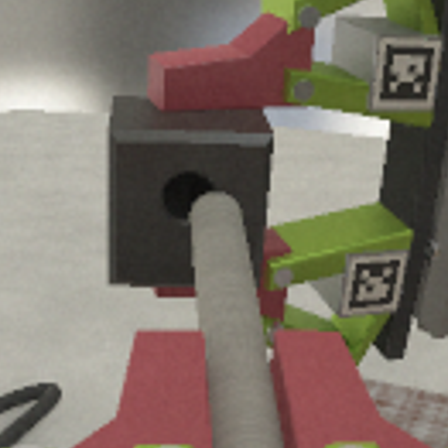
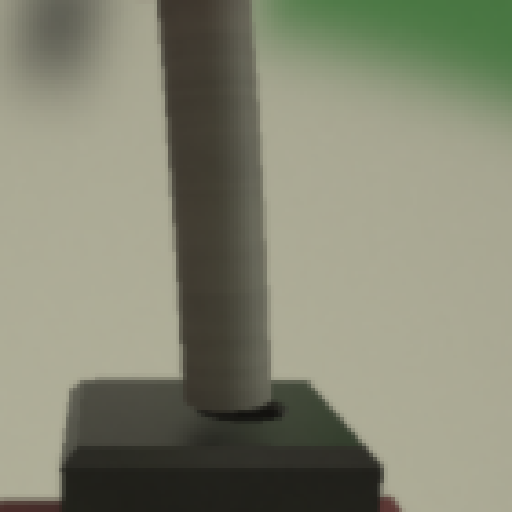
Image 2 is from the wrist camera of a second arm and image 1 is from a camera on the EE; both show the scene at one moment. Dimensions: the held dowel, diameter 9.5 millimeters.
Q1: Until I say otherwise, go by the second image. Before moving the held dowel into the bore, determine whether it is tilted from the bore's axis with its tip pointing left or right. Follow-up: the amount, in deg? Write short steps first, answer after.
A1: Tip at [227, 398]
30 mm back along its center line: [212, 117]
If it were straight, that would be at [233, 117]
The difference has a component of 21.3 px left
At about 9.89 px/mm, that's 21.3 / 9.89 = 2.2 mm
Its tail end leans asin(2.2 / 30) = 4° that way, so its tip points right
Answer: Right, 4°
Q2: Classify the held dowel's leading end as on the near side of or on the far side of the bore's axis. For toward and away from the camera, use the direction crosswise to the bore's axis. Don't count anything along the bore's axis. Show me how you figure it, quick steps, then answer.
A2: The second image: tip at [227, 398], bore at [240, 408]
The first image: tip at [215, 215], bore at [189, 198]
Let g be the gap along the axis, d the offset away from the second image's camera, and s the offset to the right in the second image
s ≈ -1.5 mm
In the second image it looks 0.9 mm out along the axis: 0.96 g + 0.27 d = 0.9
In the first image it looks 4.5 mm across the axis (right is positive): -0.95 d + 0.3 s = 4.5
Solving: g = 2.4 mm, d = -5.2 mm
Answer: Near side
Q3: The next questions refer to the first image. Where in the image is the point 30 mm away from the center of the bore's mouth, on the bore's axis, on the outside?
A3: [198, 273]
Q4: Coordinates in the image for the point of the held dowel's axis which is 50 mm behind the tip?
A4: [238, 389]
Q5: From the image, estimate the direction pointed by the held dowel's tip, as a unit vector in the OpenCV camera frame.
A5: [-0.01, -0.59, 0.80]
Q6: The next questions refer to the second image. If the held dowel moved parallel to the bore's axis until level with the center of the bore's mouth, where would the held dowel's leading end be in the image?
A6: [226, 420]
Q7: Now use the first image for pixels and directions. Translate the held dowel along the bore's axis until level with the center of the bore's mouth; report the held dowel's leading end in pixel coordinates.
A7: [214, 210]
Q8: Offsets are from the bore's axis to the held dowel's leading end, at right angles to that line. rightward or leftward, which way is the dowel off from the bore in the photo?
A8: rightward
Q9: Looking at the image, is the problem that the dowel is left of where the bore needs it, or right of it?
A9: It's right of it.
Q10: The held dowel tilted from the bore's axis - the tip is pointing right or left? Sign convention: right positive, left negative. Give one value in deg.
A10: 1
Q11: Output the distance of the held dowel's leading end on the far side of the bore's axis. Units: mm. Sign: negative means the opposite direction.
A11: 3.1
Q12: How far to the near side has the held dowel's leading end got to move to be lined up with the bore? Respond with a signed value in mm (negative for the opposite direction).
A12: 3.1
